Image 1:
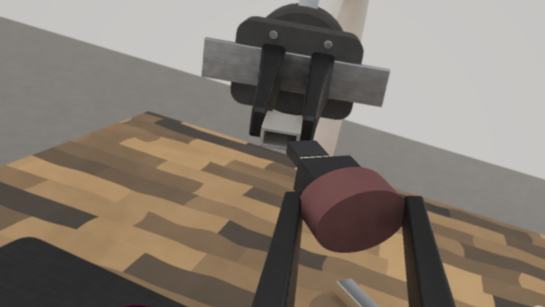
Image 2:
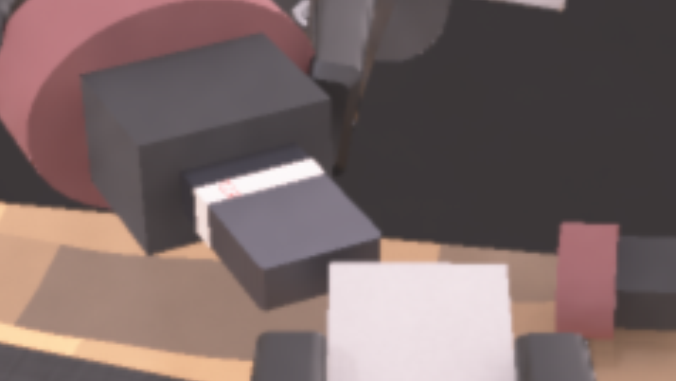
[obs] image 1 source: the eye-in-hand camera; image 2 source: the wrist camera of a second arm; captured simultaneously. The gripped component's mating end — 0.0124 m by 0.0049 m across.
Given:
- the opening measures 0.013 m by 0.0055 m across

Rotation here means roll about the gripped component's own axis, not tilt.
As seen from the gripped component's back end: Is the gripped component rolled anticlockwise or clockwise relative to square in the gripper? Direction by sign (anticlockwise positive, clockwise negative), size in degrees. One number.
-12
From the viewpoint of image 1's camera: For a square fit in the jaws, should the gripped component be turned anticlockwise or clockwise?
Anticlockwise
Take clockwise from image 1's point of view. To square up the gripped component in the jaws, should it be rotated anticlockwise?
Yes
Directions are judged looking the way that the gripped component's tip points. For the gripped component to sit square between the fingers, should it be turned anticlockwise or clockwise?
Anticlockwise
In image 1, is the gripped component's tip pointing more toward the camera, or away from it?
Away
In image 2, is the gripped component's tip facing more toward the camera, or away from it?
Toward
